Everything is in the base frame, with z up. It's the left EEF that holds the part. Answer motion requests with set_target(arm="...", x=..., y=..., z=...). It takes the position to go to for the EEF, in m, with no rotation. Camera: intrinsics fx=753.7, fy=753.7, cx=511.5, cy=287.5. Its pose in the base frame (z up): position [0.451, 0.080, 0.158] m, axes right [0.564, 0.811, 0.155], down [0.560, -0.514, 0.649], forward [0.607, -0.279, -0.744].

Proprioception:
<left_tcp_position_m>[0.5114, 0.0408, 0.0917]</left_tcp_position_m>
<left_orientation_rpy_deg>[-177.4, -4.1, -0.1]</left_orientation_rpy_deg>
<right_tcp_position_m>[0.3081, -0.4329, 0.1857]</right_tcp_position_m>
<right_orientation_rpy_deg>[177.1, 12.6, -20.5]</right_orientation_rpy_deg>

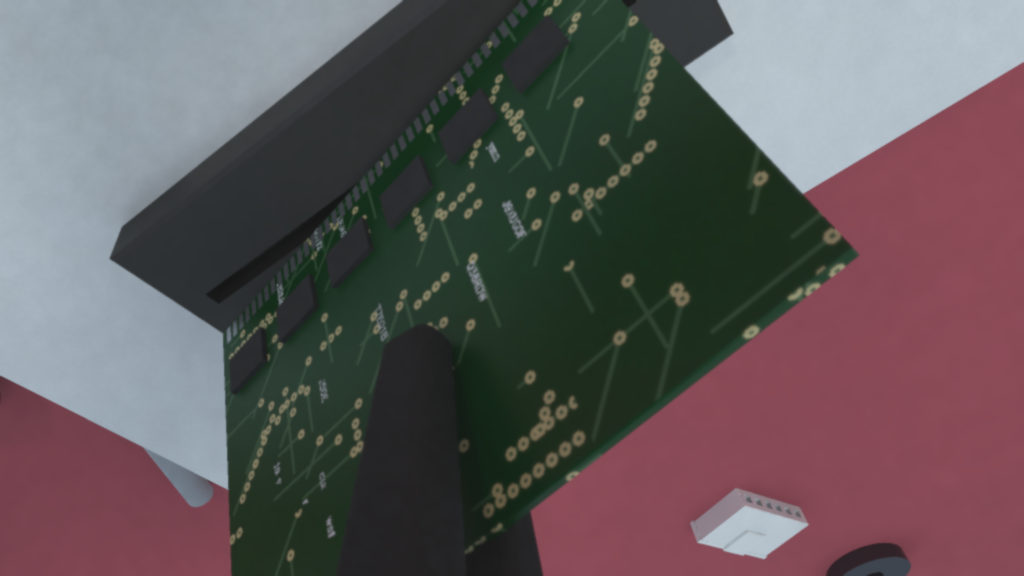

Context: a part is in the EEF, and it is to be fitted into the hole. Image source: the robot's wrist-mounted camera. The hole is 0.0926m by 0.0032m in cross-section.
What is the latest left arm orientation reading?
[-177.4, -4.1, -0.1]
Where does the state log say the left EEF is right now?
[0.5114, 0.0408, 0.0917]
